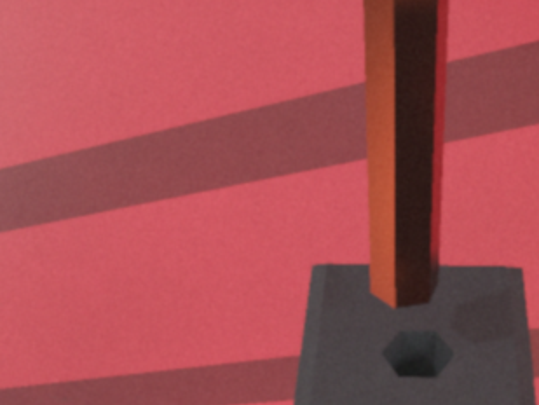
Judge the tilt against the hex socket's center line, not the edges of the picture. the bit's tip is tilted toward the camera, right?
yes

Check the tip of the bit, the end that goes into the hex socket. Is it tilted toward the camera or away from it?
Toward the camera

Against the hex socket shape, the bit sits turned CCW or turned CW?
CCW

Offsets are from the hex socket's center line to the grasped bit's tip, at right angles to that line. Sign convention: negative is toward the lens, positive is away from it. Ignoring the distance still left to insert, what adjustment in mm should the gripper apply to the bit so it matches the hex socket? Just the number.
-1

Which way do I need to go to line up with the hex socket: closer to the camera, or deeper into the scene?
Closer to the camera.

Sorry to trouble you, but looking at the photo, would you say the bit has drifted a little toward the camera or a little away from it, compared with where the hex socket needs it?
away

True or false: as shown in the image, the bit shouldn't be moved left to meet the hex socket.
True

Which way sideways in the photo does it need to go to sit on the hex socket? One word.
right
